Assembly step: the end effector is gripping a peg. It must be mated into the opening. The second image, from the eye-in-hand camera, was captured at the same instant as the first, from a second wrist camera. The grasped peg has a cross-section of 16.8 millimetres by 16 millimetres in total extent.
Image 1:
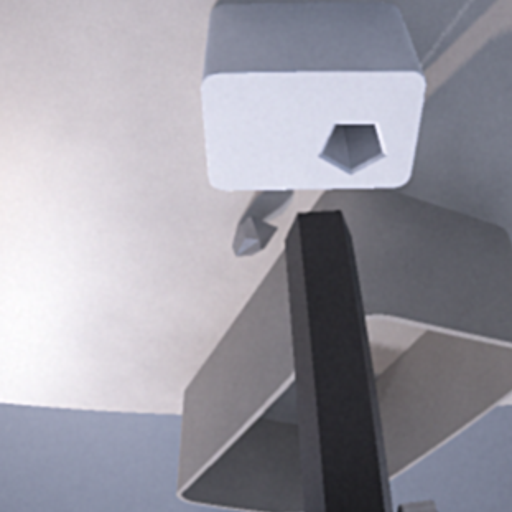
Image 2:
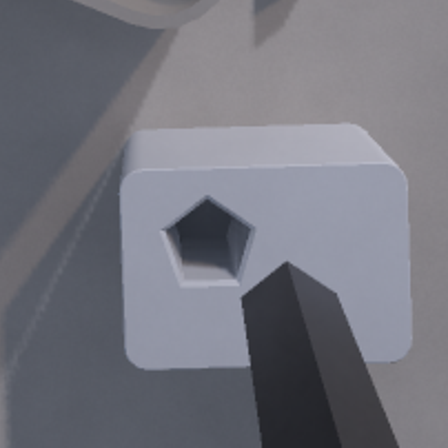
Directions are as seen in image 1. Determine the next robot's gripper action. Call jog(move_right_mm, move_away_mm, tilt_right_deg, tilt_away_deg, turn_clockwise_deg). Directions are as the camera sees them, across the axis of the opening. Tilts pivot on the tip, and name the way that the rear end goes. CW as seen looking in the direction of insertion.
jog(12.1, 3.0, -2, -2, 1)
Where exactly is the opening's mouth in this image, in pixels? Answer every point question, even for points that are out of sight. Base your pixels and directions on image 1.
[353, 147]
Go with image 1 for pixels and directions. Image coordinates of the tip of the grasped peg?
[318, 231]
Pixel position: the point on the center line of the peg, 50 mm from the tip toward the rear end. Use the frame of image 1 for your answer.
[341, 418]
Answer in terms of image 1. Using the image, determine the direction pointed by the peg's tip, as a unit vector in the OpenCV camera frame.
[-0.01, -0.67, 0.74]
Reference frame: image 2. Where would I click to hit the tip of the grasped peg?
[289, 310]
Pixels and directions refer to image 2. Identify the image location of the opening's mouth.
[208, 245]
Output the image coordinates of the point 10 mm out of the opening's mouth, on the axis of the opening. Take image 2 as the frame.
[211, 262]
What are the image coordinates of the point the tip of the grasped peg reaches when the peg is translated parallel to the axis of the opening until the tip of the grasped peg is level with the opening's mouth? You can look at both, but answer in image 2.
[268, 248]
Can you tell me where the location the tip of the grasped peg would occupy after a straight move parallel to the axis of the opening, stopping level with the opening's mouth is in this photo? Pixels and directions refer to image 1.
[310, 145]
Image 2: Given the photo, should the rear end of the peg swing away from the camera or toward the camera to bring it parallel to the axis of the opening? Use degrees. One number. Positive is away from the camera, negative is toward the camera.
2
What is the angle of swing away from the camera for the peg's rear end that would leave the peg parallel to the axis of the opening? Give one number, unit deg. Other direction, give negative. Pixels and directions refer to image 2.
2
